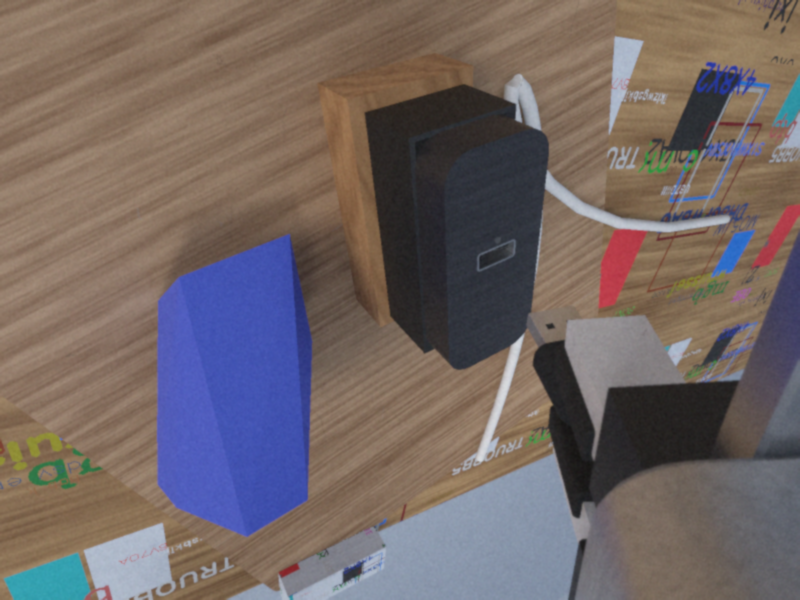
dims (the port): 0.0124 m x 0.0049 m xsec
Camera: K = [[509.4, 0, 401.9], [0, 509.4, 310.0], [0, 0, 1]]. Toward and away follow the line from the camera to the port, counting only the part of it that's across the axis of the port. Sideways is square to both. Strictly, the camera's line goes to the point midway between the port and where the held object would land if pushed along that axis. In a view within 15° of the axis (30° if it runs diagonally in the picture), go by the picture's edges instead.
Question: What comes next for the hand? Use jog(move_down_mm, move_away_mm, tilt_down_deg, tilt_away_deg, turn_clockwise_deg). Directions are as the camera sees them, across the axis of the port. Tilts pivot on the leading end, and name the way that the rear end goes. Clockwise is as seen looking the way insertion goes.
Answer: jog(-4.4, 0.1, -16, 11, -1)

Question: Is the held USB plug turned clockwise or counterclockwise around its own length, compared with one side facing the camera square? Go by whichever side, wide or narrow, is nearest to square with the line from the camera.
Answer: clockwise

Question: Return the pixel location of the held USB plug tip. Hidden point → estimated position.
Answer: [549, 315]

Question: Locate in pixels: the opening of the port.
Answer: [496, 255]

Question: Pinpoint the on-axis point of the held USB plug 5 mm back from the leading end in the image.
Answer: [557, 328]

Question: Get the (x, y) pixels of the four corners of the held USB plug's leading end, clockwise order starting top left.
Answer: [528, 312], [573, 304], [570, 317], [525, 325]

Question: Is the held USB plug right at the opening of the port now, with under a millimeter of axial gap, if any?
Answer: no

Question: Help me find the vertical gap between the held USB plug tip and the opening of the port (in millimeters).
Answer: 25.2

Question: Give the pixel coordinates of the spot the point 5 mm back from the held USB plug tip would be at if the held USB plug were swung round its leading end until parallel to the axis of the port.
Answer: [564, 326]

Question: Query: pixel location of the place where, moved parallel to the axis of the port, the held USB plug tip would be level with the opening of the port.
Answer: [486, 267]
